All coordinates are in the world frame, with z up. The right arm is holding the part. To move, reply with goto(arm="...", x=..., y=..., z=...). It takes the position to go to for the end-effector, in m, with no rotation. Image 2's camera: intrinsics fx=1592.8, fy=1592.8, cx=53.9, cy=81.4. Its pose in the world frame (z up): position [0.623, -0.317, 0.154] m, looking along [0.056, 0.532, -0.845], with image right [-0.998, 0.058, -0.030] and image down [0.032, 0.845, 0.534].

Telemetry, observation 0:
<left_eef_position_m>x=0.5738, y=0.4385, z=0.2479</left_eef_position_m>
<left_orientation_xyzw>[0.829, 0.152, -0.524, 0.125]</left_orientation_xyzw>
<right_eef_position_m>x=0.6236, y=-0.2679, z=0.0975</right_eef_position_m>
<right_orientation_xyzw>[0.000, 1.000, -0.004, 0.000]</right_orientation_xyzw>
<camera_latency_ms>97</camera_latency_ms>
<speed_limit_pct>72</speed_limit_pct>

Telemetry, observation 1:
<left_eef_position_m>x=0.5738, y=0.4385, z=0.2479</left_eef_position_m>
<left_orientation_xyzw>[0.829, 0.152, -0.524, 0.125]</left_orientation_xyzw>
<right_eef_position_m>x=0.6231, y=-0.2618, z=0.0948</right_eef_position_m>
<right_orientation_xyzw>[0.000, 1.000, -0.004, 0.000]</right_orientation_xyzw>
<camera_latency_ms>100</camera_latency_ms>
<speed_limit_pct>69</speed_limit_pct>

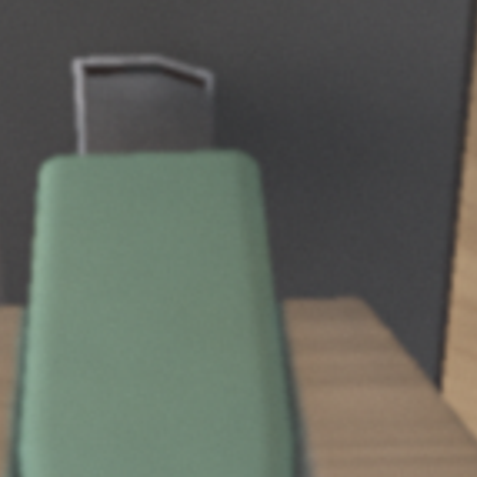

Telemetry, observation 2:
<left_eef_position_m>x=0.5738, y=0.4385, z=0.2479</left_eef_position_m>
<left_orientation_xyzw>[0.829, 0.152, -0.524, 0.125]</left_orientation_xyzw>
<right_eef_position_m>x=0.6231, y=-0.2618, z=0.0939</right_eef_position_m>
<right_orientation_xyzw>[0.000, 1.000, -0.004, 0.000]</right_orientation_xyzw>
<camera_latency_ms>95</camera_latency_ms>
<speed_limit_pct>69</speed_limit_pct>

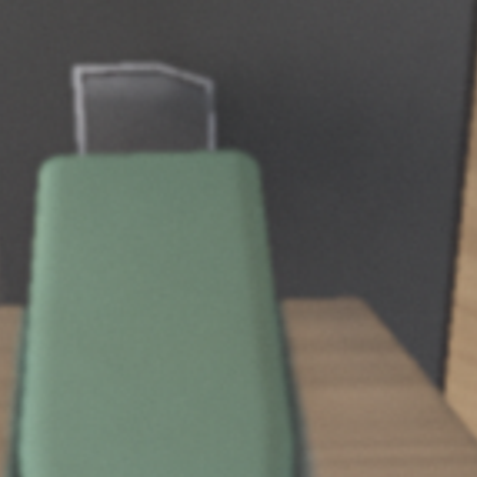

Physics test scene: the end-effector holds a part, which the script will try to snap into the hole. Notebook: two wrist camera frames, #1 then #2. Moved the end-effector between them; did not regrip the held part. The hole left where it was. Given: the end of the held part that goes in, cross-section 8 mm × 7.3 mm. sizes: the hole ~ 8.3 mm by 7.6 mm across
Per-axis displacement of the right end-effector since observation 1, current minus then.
x=0.0000, y=0.0000, z=-0.0009
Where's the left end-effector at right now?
x=0.5738, y=0.4385, z=0.2479
